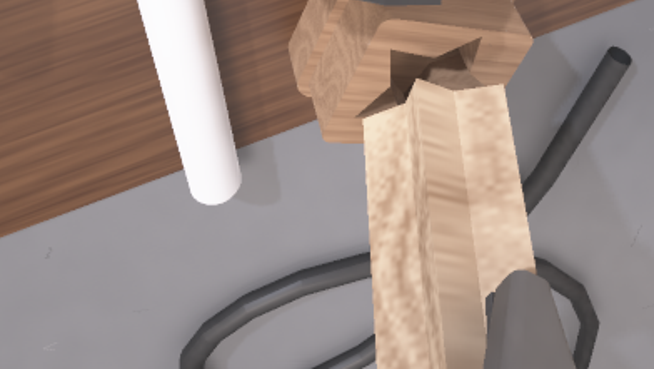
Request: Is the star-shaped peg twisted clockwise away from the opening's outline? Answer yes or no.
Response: Yes

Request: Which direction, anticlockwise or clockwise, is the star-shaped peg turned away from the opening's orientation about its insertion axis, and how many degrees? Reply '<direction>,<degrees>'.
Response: clockwise,9.4

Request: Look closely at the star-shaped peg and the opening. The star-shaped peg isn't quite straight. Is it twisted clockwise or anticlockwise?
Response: clockwise

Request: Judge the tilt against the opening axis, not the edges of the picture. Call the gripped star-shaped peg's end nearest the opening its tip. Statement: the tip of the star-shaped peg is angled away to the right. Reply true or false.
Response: true

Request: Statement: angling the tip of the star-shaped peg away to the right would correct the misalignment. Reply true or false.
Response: false

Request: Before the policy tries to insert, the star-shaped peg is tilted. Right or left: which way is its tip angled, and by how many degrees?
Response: Right, 13.9 degrees

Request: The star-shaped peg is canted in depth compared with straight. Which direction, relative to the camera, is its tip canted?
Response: Toward the camera
